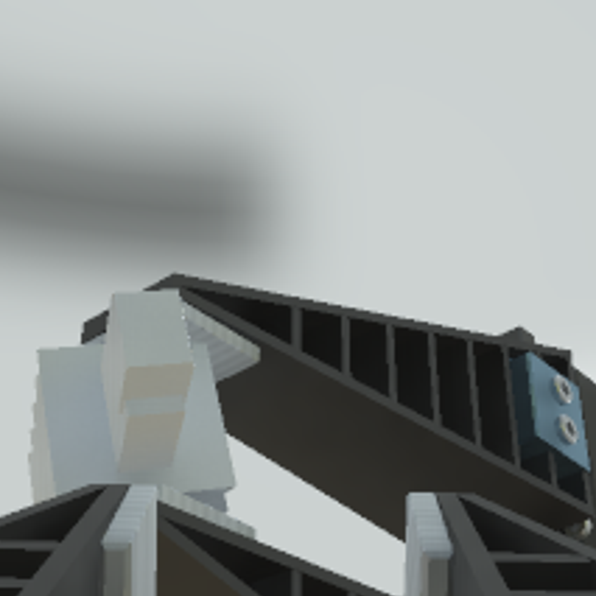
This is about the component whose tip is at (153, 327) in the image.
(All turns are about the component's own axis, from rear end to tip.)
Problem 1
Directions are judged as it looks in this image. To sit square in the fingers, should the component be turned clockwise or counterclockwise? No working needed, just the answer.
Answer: clockwise
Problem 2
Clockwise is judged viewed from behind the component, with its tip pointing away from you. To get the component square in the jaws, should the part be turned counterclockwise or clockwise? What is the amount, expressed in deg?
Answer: counterclockwise, 12°
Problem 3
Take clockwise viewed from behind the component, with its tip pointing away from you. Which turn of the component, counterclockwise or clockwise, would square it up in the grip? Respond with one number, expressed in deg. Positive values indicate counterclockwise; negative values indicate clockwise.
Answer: 12
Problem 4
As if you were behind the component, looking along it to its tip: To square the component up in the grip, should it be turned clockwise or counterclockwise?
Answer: counterclockwise
